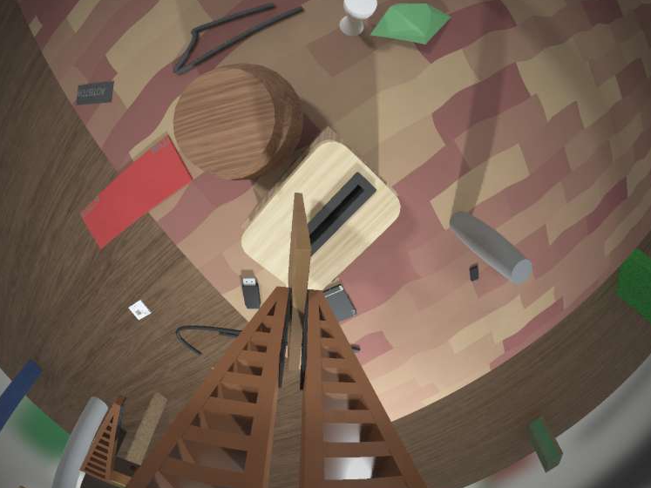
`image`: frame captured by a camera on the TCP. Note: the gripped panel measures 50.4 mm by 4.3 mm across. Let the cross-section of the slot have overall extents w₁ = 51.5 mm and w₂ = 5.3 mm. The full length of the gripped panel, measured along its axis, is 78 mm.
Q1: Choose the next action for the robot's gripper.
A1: Swing the gripped panel's tail end 4 deg left, pivoting on its tip. Roll it 36 deg clockwise, as seen from its tail end. Shift the gripped panel 22.7 mm right and 5.8 mm to the near side. Then guide it straight in.
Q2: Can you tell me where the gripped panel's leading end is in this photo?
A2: x=294, y=235
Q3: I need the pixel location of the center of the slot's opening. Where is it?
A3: x=332, y=217
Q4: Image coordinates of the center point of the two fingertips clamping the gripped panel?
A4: x=297, y=301
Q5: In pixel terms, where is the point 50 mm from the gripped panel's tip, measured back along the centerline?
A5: x=296, y=278
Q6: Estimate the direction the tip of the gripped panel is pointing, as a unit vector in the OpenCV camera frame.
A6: [-0.08, -0.42, 0.90]
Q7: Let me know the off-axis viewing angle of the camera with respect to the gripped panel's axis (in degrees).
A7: 21 deg
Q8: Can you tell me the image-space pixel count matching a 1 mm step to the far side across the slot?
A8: 1.5
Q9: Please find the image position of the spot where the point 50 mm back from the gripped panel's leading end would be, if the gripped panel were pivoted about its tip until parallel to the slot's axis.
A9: x=286, y=279
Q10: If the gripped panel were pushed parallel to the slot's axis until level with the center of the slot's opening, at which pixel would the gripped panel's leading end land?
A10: x=296, y=225
